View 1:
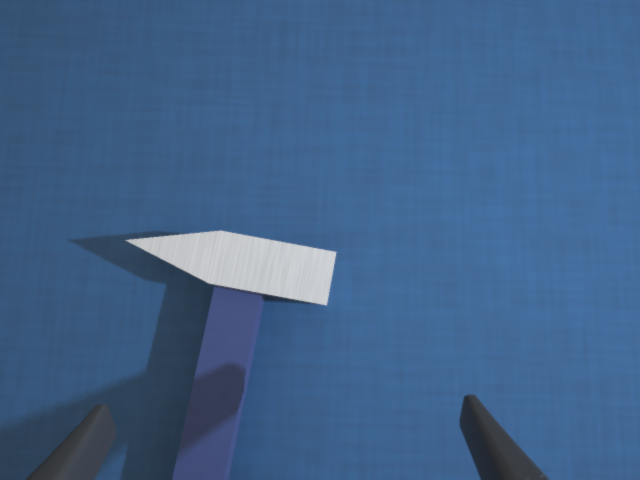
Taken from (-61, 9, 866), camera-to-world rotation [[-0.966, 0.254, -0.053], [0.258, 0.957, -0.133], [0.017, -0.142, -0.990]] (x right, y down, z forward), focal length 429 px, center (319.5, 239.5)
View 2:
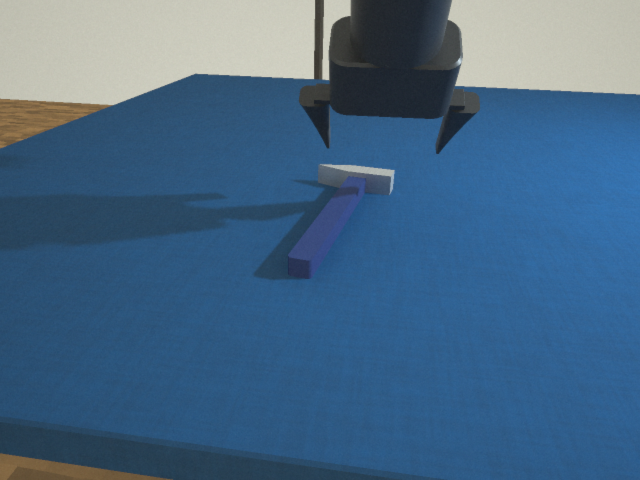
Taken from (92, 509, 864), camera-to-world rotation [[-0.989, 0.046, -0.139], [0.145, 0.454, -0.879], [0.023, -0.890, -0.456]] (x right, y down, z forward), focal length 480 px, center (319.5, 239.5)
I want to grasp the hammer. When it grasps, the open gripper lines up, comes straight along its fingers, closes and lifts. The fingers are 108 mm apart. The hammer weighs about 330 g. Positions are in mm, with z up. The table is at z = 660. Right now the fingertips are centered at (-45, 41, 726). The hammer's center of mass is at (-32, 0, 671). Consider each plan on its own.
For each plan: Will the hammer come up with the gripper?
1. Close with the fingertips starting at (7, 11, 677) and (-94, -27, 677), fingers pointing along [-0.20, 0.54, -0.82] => No.
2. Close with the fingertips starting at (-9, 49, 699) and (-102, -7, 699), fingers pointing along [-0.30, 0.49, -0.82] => No.
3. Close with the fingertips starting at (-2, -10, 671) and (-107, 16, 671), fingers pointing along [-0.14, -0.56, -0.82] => Yes.
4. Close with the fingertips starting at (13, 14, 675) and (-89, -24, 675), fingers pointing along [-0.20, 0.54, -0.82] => No.
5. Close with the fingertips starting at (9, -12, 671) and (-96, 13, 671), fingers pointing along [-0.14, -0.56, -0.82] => Yes.
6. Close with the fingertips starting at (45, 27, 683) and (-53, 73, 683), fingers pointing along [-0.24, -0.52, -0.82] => No.
